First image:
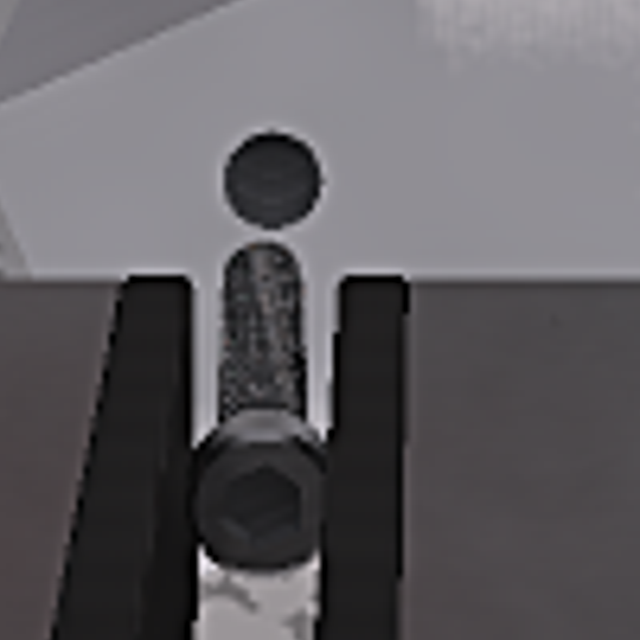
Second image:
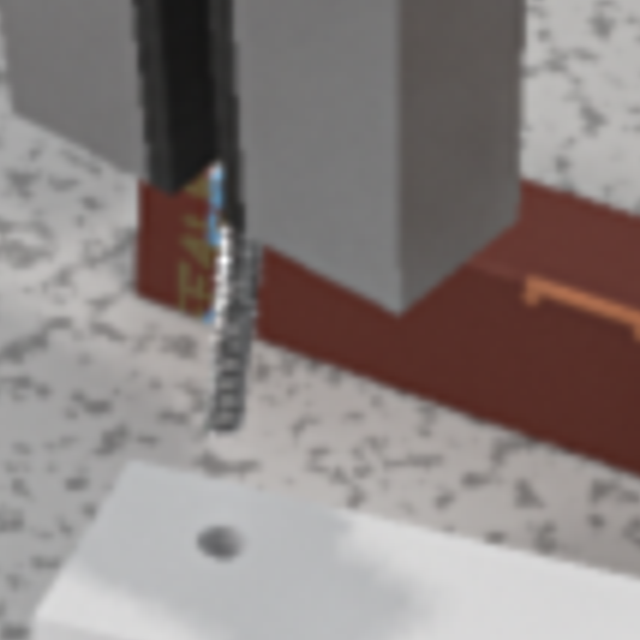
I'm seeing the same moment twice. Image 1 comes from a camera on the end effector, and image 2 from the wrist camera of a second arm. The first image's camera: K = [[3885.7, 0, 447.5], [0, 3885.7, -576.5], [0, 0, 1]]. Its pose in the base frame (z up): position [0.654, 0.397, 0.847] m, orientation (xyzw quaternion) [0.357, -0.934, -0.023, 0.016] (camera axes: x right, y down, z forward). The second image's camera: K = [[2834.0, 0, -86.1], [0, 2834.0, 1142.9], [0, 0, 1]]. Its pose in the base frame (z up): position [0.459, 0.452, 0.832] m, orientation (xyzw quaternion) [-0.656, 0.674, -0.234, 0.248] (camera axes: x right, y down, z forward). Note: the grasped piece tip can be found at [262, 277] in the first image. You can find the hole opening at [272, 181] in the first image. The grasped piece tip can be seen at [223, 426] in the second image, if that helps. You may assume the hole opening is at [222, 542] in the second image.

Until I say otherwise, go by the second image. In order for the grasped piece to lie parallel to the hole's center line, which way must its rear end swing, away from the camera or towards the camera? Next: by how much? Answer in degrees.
away, 1.1°
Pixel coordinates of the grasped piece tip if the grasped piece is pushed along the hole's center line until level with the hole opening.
[215, 547]
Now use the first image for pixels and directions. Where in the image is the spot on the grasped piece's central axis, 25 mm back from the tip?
[262, 500]
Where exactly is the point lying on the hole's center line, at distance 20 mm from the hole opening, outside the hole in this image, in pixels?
[253, 326]
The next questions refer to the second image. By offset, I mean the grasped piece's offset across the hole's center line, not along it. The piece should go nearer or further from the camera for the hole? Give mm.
Further, 0.6 mm.
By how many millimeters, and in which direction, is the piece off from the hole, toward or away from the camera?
0.6 mm toward the camera
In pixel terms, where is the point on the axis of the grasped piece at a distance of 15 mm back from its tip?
[241, 248]
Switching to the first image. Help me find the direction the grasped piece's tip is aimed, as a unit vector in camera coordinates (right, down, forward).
[-0.05, -0.05, 1.00]
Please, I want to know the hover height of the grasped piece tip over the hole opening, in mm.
11.0 mm
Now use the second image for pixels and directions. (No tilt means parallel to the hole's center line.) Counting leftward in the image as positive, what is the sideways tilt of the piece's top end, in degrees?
-1.7°
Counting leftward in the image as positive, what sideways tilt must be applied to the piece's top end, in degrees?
1.7°
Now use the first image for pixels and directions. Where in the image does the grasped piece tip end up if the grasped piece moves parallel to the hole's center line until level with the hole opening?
[272, 201]
